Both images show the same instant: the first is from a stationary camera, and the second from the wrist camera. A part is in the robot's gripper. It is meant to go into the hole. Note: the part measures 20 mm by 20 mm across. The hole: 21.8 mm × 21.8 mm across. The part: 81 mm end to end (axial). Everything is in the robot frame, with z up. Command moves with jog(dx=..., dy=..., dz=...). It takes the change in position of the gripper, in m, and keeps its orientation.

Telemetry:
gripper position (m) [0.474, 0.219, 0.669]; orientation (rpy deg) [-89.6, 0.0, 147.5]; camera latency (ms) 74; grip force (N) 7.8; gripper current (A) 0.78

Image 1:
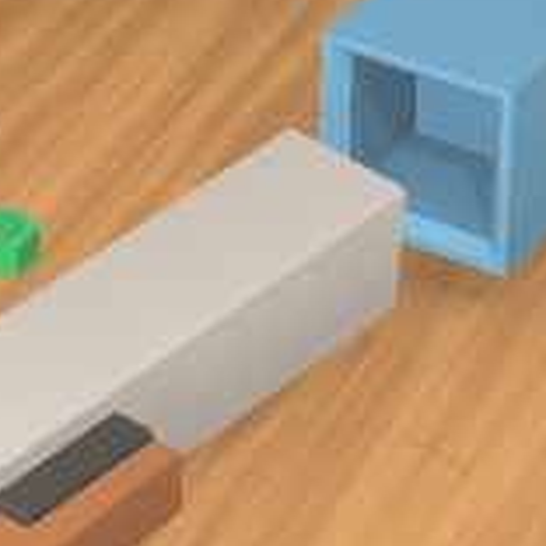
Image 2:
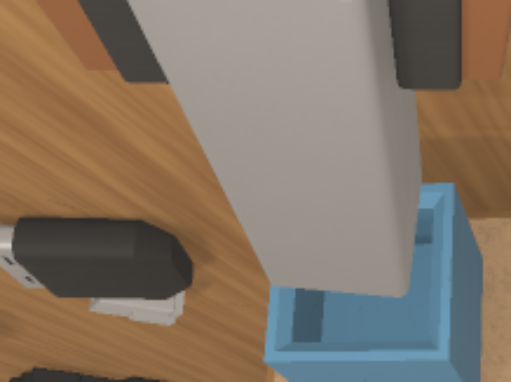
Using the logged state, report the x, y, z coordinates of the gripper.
[0.474, 0.219, 0.669]
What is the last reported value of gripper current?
0.78 A
